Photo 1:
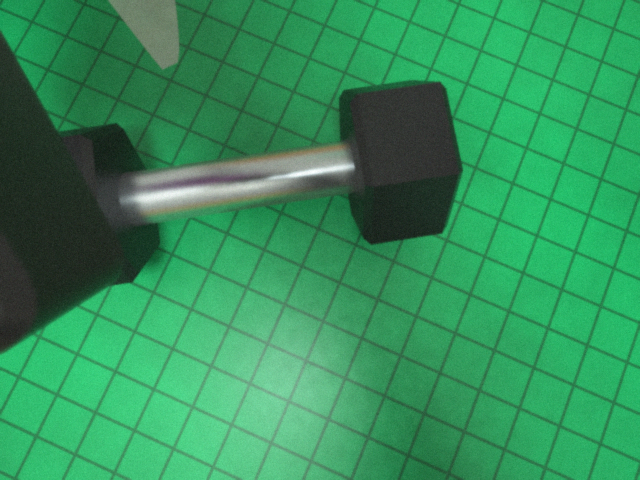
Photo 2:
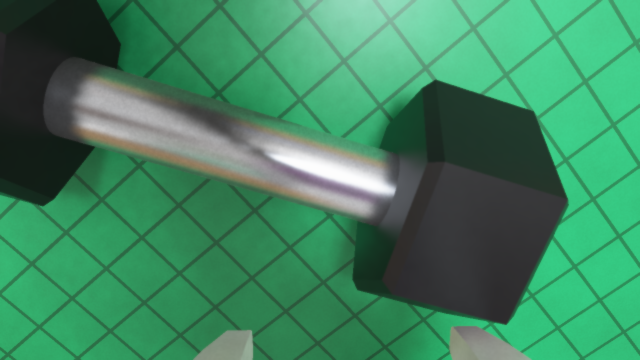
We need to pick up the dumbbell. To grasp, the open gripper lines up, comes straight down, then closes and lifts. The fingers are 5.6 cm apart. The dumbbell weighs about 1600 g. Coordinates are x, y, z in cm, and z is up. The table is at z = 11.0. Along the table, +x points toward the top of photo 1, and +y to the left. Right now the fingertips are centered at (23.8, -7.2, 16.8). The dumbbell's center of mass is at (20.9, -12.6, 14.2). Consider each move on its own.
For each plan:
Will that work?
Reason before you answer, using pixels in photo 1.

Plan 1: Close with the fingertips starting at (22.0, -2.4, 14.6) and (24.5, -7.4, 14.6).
Open fingertips: (10, 155) and (126, 102)
Their height above the table: 3.6 cm
Way in: clear.
The fingers overlap it by 1.2 cm from their tips.
They meet a corner or a slope.
That's too steep for friction to hold.
Answer: No.

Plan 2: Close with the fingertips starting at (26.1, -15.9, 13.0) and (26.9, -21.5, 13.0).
Open fingertips: (314, 87) and (424, 73)
Their height above the table: 2.0 cm
Way in: clear.
Between the pads: nothing. They close 0.5 cm to the side of it.
Answer: No.
